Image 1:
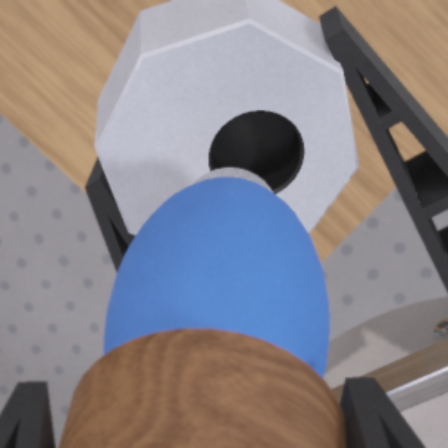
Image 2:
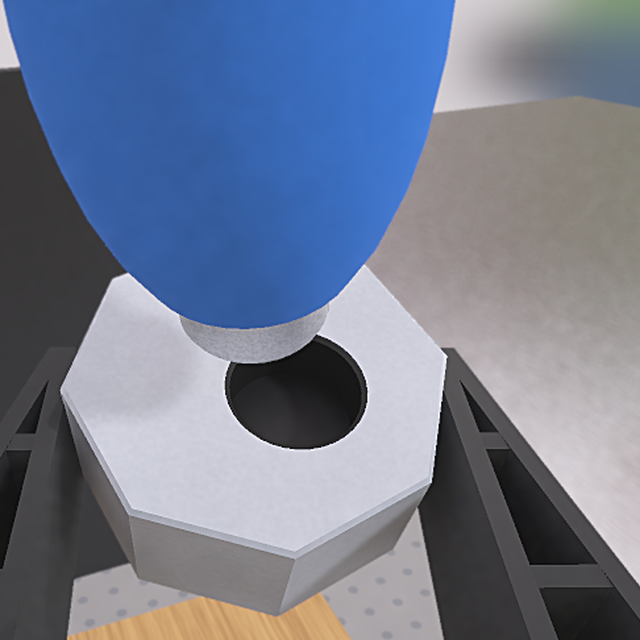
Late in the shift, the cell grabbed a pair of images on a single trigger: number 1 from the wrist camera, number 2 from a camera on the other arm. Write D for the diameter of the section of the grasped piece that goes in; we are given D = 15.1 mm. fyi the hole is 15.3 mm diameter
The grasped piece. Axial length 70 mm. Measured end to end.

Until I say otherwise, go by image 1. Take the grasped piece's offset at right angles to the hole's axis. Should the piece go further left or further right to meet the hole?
right

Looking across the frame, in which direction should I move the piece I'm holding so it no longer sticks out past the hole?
To the right.

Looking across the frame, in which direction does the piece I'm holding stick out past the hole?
To the left.

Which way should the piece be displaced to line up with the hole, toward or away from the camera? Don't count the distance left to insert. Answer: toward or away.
toward

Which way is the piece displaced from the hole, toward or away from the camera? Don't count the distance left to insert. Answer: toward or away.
away

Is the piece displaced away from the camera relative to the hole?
Yes

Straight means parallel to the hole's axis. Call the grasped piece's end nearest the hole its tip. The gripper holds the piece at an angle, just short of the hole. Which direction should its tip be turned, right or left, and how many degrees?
Left, 8 degrees

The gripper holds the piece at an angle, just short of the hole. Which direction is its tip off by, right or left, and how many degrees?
Right, 8 degrees
